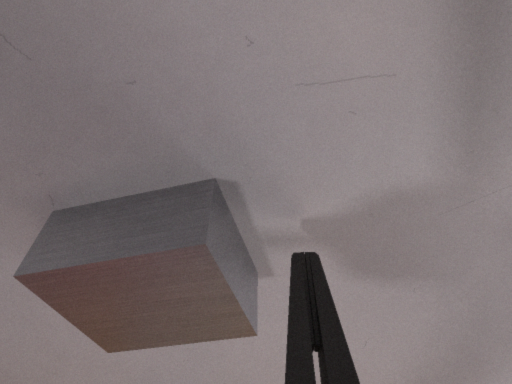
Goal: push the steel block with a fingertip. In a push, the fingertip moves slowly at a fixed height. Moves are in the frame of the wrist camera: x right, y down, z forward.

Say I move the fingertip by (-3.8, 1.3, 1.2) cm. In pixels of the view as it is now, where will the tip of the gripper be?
(205, 282)

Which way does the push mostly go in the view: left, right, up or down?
left

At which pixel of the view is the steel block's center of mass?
(156, 274)

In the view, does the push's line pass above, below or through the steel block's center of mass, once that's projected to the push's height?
Below it

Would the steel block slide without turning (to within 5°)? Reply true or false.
false

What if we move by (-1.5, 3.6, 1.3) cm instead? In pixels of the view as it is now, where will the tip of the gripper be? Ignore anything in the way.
(262, 339)

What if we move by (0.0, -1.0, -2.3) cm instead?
(314, 236)

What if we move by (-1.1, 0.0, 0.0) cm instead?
(273, 255)
